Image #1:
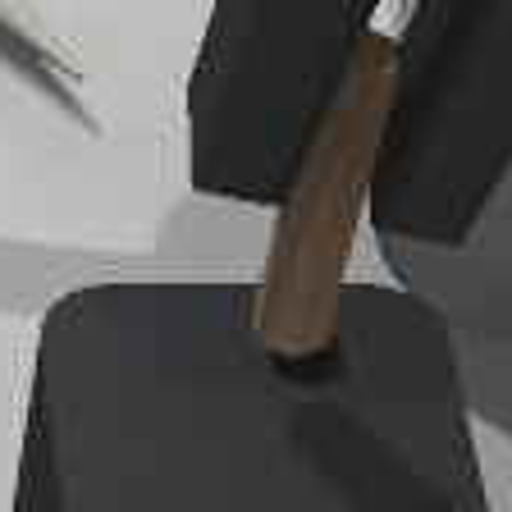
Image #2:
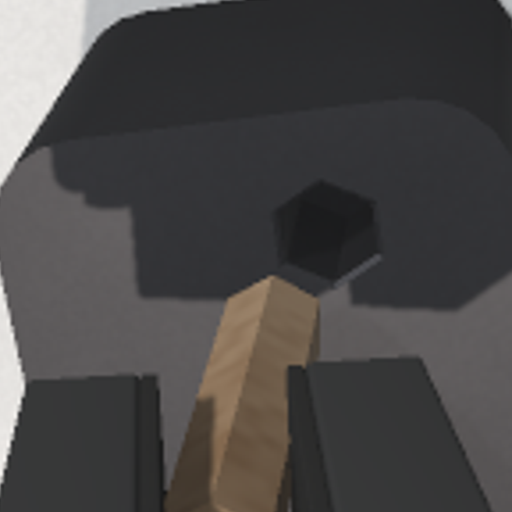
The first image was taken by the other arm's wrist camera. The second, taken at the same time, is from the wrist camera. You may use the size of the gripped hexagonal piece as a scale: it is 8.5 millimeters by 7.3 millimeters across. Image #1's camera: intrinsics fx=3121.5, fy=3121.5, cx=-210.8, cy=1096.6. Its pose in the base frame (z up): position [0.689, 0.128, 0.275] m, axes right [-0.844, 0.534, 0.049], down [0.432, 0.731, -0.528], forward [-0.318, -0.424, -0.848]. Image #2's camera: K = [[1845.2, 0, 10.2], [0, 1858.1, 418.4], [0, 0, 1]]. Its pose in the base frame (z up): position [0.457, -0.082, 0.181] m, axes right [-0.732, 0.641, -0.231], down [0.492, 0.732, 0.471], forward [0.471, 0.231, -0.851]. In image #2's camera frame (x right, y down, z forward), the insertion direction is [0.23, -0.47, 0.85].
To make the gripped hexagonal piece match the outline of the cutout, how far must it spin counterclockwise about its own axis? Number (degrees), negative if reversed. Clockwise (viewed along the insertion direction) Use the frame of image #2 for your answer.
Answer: 6

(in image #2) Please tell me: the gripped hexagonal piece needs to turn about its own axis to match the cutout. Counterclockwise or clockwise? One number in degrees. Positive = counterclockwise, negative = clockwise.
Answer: 6

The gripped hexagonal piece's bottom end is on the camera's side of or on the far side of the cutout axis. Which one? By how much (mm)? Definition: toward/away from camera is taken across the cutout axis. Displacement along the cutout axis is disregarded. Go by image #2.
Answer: Far side, 5.1 mm

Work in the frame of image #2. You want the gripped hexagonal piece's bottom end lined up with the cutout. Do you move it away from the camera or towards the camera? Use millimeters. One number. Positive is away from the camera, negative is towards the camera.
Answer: -5.1

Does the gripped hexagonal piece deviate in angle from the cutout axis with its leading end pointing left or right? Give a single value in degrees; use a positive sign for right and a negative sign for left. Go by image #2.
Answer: 0
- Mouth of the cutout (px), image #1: (309, 355)
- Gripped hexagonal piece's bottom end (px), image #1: (288, 333)
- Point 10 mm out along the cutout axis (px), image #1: (327, 284)
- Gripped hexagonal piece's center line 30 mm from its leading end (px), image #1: (346, 102)
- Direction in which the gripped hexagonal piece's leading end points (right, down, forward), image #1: [-0.05, 0.53, 0.85]
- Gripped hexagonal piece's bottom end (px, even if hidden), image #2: (275, 320)
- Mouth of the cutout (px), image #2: (327, 235)
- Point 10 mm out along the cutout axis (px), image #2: (316, 285)
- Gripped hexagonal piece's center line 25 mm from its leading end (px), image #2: (235, 474)
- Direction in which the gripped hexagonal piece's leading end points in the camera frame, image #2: [0.23, -0.47, 0.85]
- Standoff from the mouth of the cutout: 7.1 mm
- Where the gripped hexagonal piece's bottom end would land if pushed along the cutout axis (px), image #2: (284, 284)
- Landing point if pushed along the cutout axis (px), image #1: (275, 382)
